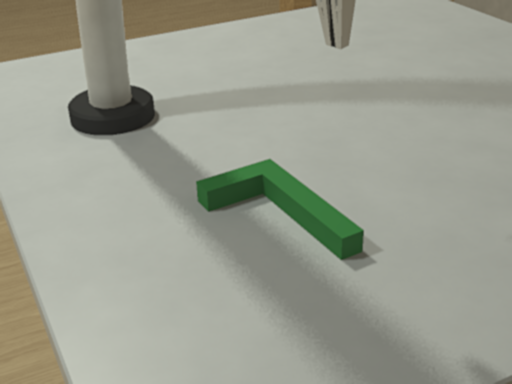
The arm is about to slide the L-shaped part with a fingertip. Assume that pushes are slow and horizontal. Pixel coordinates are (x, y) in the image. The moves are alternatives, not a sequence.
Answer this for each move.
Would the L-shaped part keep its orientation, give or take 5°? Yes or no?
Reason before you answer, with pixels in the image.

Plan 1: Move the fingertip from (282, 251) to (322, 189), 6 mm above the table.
Center of mass: (281, 200)
Looking along the push, its line passes 24 mm right of the center of mass.
Pushing on the right turns it counterclockwise.
Answer: No

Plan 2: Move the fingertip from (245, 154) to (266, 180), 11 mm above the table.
Center of mass: (281, 200)
The line of the push goes through the center of mass.
That leaves almost no lever to turn it.
Answer: Yes
